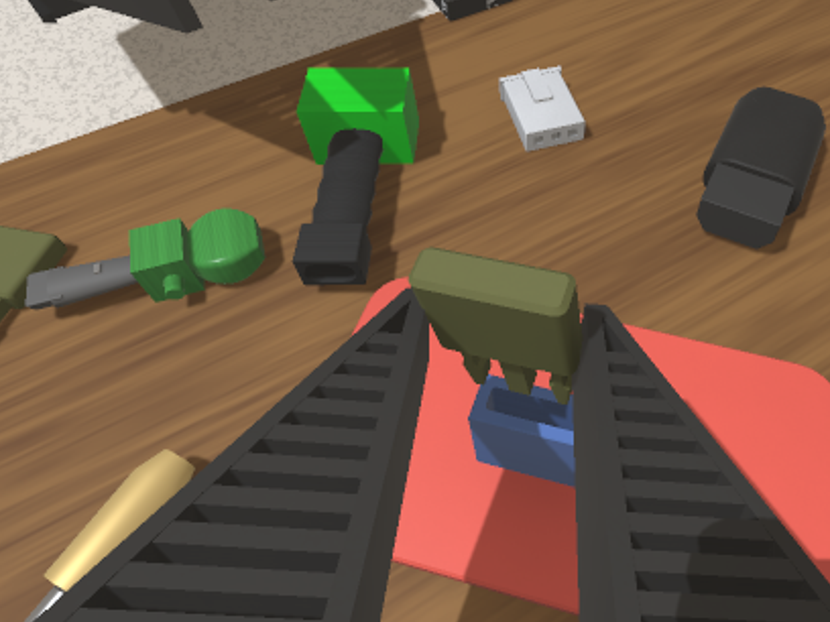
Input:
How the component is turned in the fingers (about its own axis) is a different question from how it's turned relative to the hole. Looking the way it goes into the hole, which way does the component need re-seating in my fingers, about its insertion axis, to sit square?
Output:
Counterclockwise
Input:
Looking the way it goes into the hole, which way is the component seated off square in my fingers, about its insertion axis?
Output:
Clockwise
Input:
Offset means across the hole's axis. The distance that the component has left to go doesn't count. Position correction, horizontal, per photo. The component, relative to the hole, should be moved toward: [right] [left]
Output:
Right
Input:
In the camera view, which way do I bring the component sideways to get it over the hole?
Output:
To the right
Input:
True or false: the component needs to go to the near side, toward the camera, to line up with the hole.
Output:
True
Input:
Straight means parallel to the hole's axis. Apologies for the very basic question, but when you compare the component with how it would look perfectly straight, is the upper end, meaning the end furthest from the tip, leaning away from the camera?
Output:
No
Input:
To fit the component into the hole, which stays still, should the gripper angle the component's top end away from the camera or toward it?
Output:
Angle the top end 2 degrees away from the camera.
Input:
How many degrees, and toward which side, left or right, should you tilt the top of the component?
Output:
7 degrees, right
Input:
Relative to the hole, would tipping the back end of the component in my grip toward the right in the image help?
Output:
Yes
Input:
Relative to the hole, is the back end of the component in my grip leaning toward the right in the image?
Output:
No
